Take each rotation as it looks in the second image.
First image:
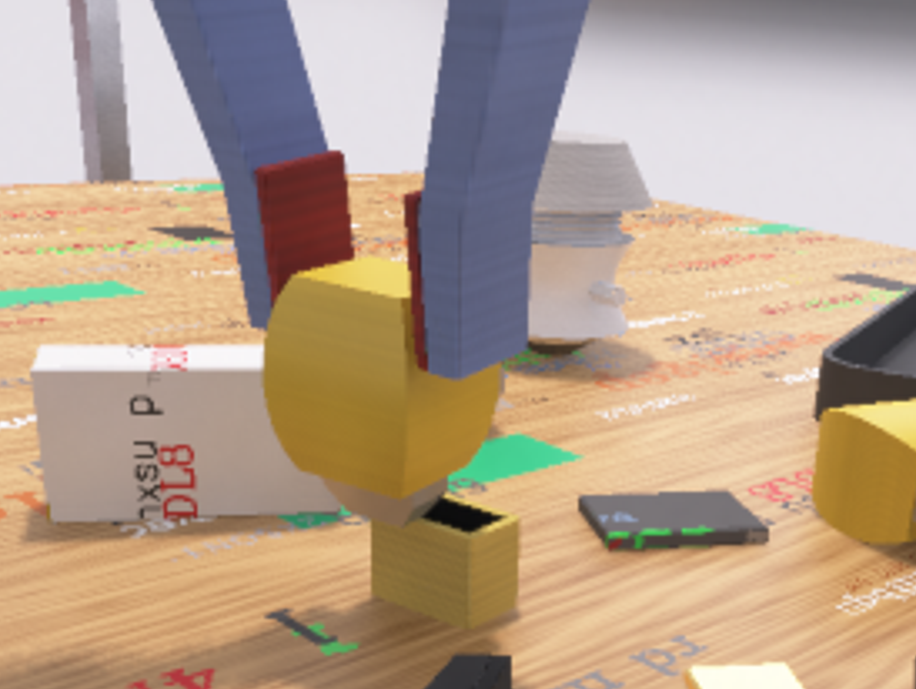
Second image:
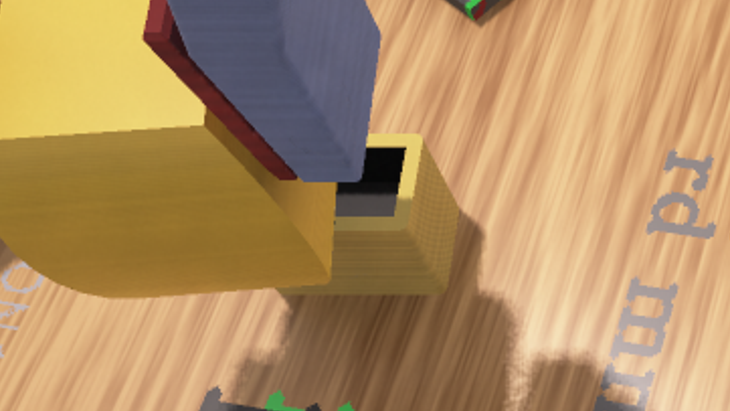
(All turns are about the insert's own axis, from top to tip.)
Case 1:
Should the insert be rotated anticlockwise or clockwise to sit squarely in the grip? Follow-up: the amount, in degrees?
Clockwise, 6°
